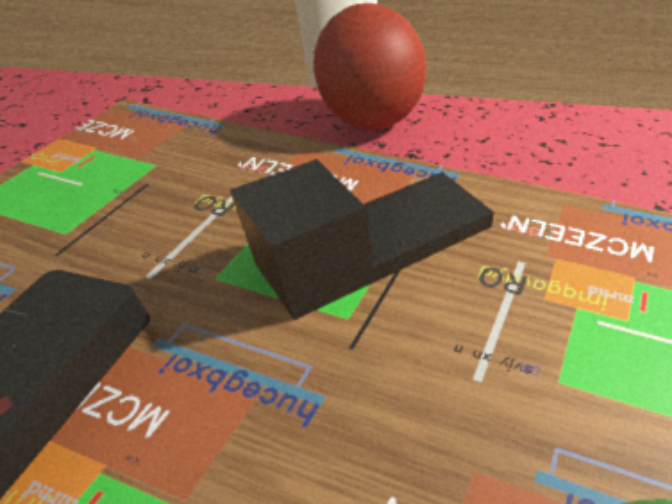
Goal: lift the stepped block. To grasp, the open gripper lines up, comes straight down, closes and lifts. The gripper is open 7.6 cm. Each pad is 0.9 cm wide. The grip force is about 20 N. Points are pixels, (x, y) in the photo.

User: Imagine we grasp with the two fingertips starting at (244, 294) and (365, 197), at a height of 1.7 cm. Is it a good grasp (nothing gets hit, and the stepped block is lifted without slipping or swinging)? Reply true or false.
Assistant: true
